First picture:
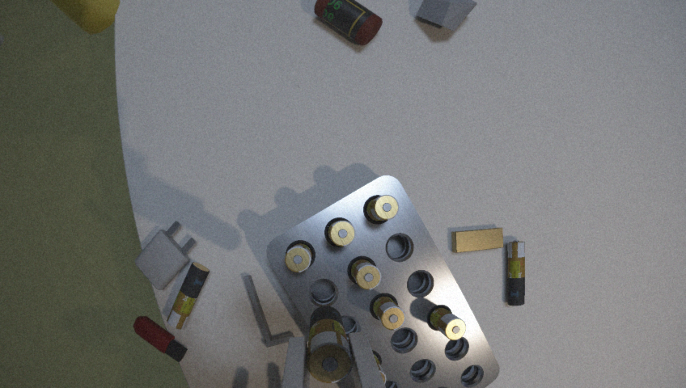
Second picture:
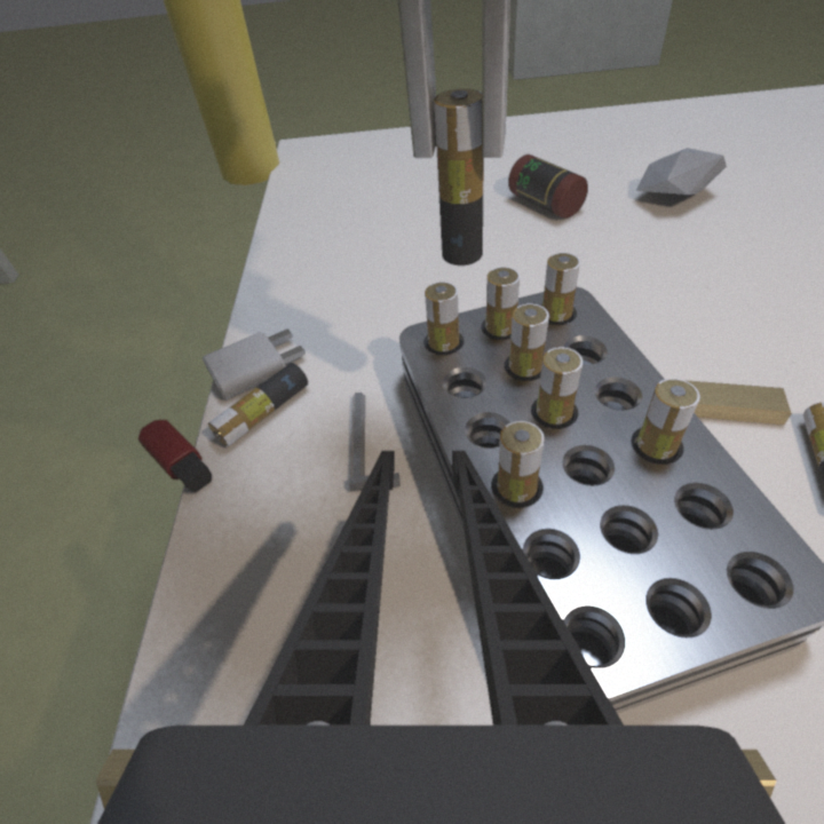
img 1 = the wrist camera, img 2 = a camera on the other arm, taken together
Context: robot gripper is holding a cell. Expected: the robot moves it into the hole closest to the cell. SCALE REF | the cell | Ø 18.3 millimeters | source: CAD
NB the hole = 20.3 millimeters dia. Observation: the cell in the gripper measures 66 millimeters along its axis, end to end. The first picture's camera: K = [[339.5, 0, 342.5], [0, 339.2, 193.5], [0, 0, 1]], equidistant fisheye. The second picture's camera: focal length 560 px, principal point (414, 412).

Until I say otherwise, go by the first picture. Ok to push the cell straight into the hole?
Yes. It's lined up and straight, so push it straight in.
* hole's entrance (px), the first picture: (323, 293)
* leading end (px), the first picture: (326, 320)
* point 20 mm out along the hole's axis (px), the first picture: (323, 298)
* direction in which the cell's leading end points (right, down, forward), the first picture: [-0.07, 0.10, 0.99]
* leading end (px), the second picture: (462, 254)
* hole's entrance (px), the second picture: (464, 382)
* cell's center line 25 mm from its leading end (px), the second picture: (461, 202)
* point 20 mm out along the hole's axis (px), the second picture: (464, 355)
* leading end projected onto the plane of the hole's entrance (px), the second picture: (464, 382)
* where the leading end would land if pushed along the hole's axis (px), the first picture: (323, 293)
